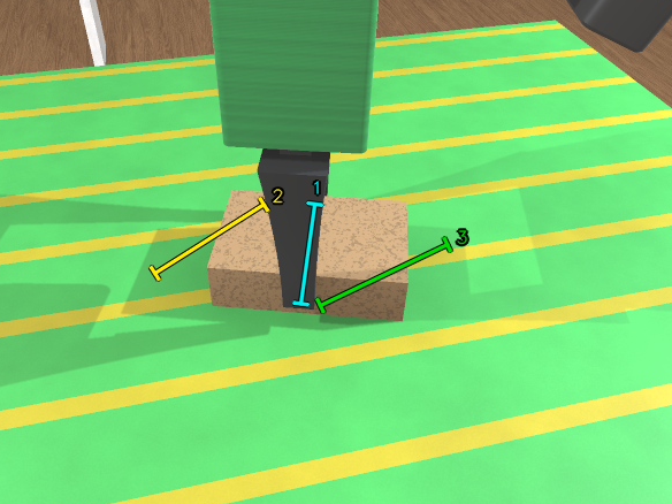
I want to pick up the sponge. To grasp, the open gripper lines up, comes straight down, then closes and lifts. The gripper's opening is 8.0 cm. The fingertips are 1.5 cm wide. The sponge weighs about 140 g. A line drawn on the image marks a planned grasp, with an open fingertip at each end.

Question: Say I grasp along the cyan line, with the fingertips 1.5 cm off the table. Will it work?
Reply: Yes.
